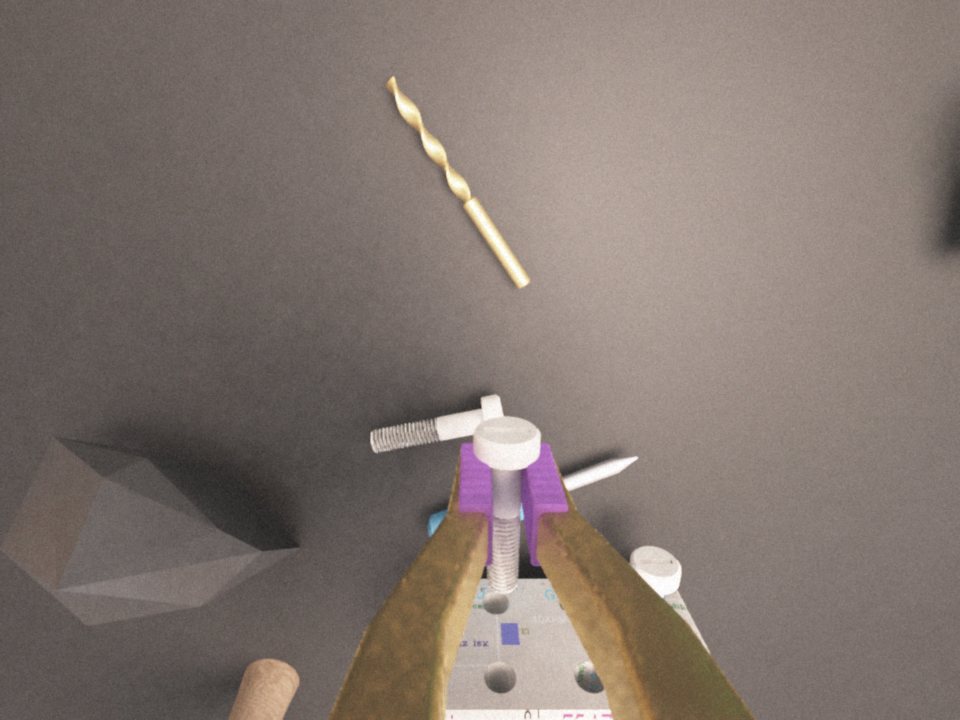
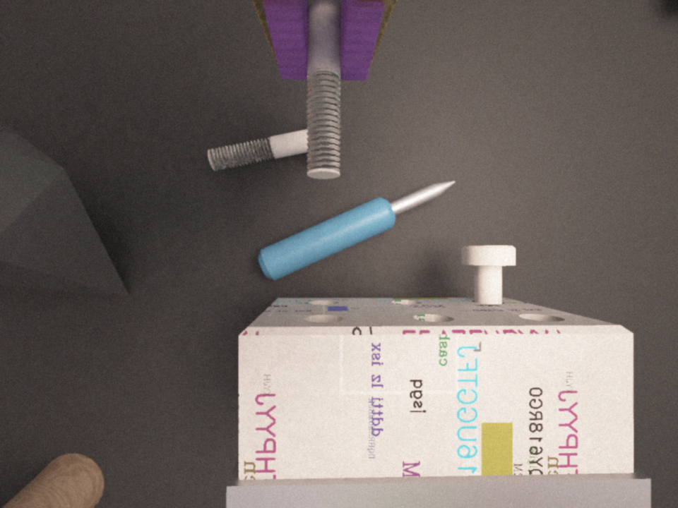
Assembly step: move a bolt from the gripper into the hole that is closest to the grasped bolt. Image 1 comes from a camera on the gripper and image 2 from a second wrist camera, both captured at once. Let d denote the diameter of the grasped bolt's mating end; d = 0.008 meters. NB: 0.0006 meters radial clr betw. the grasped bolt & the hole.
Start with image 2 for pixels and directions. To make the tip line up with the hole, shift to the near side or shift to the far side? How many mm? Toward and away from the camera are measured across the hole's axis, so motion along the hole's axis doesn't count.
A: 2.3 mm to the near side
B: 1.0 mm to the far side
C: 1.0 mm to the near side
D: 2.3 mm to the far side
C
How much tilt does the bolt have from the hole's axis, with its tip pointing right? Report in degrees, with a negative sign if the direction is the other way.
0
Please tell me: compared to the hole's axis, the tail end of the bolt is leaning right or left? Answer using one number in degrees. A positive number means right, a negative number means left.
0
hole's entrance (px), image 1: [500, 677]
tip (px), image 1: [502, 582]
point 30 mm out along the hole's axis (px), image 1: [502, 594]
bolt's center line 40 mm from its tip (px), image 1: [506, 445]
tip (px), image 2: [323, 175]
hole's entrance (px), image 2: [323, 318]
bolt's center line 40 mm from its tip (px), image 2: [324, 4]
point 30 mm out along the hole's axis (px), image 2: [323, 187]
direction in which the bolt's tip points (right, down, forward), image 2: [0.00, 1.00, -0.01]
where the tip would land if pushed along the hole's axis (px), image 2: [323, 317]
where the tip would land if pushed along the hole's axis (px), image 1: [499, 673]
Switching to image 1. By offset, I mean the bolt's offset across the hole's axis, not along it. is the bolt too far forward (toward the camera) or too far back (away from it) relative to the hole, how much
too far back, 1.0 mm
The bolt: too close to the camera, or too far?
Too far
